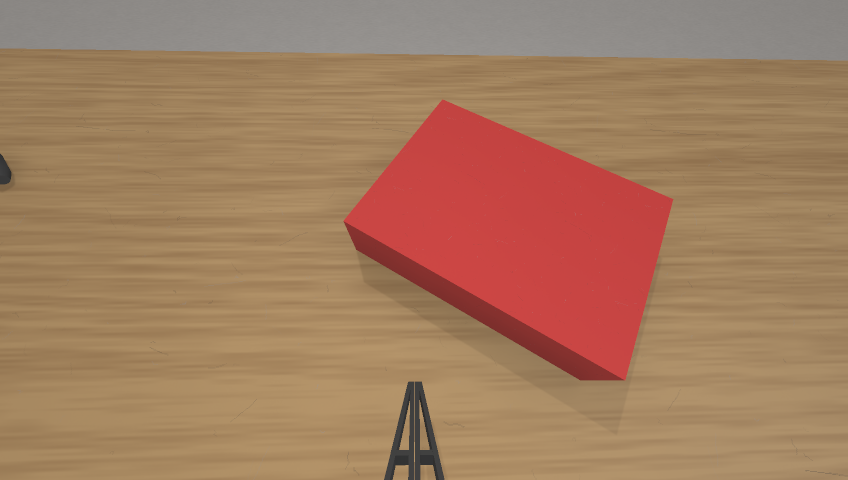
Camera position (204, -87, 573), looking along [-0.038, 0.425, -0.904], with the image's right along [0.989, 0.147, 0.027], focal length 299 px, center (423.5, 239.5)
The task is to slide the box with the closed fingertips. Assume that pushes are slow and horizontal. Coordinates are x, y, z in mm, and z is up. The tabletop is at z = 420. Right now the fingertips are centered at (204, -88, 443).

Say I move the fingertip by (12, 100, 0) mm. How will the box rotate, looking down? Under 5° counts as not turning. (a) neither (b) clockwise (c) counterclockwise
b

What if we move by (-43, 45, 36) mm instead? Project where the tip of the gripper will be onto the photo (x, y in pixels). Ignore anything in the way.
(313, 227)

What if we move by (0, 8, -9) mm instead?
(418, 363)

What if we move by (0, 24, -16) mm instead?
(423, 329)

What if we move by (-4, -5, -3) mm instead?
(402, 398)
